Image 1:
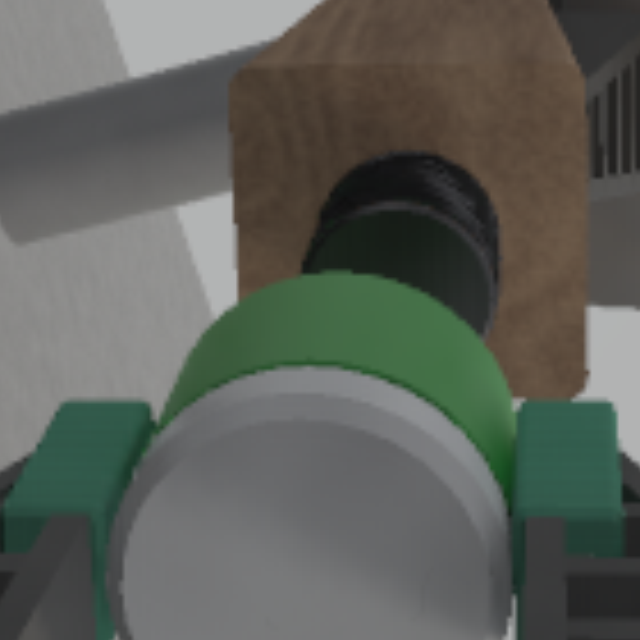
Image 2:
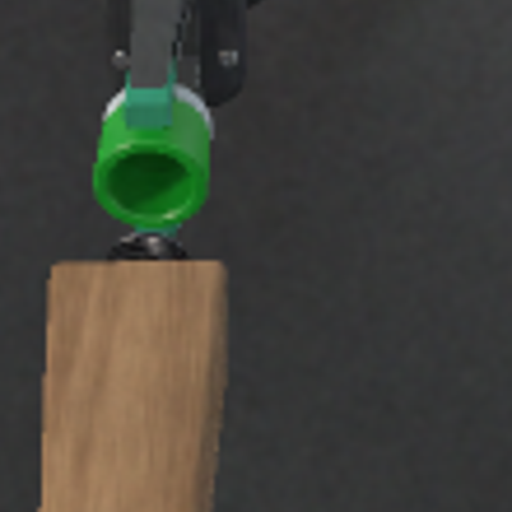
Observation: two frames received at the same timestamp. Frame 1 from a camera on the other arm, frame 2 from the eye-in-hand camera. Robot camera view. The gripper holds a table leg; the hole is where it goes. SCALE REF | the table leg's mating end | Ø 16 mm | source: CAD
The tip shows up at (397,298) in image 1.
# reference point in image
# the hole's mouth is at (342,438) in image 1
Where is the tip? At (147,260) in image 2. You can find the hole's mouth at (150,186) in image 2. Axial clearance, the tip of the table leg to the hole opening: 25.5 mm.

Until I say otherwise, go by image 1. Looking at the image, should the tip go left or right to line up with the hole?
left
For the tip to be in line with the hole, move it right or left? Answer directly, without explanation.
left
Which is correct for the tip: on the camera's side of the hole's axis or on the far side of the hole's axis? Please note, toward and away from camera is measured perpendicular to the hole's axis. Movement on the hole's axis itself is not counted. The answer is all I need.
camera's side
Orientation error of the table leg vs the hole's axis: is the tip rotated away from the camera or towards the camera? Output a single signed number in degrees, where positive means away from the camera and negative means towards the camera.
1
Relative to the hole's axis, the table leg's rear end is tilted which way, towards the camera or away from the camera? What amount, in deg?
1° towards
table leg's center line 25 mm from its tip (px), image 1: (415,206)
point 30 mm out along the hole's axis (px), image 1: (375,298)
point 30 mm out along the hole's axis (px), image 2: (139,285)
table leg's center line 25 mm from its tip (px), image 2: (139,357)
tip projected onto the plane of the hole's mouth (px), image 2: (156,179)
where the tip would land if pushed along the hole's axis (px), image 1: (372,418)
